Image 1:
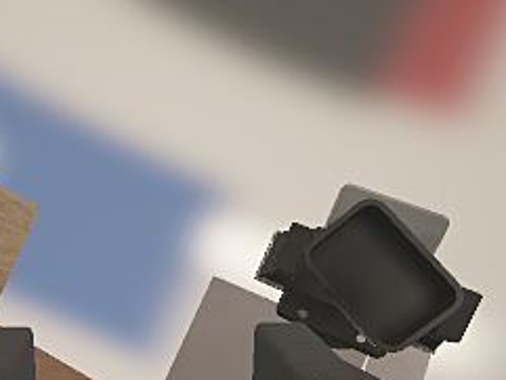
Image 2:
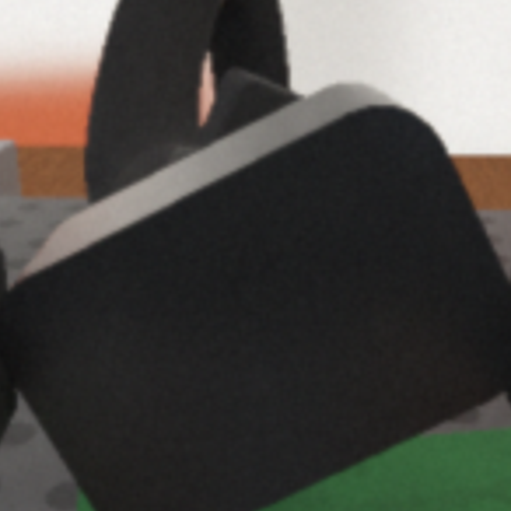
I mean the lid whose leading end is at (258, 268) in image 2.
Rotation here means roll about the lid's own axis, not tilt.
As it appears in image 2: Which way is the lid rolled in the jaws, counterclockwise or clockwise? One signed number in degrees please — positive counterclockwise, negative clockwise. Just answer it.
27

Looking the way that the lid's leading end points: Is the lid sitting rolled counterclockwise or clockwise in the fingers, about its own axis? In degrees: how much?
27 degrees counterclockwise

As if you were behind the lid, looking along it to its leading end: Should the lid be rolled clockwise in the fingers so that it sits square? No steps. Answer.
yes
